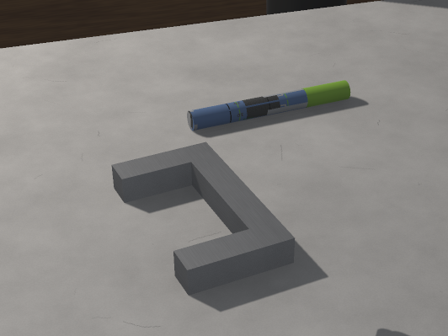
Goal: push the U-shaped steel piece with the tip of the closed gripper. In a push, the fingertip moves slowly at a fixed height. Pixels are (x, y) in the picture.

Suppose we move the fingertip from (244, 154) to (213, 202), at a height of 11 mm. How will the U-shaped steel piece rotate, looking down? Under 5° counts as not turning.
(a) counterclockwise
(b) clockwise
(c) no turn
a
